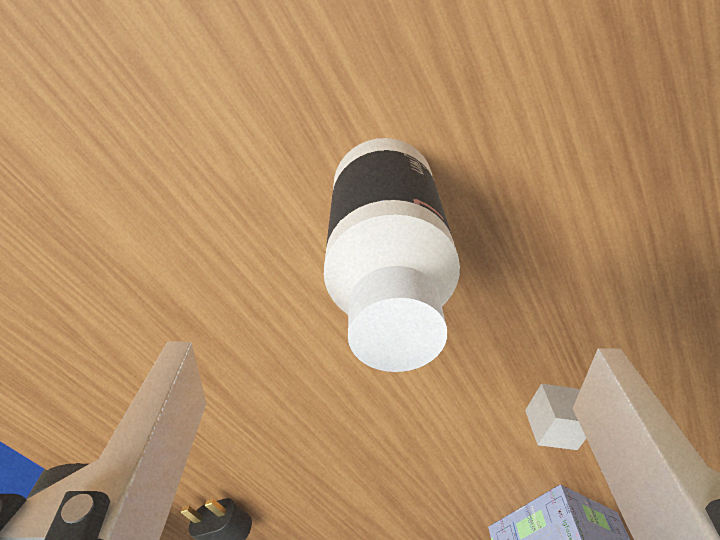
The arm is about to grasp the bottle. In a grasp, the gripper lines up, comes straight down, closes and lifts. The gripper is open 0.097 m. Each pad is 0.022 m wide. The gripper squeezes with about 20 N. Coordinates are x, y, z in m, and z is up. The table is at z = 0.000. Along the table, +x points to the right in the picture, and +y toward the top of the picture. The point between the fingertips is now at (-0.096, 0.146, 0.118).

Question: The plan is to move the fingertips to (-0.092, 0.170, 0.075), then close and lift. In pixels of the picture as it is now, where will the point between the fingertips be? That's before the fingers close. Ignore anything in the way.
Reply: (403, 213)

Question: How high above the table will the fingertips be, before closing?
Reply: 0.075 m

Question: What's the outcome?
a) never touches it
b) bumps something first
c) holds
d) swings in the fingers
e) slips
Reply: e

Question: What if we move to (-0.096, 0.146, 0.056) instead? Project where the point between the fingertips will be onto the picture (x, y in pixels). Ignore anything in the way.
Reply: (383, 248)

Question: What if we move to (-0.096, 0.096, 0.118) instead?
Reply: (386, 489)
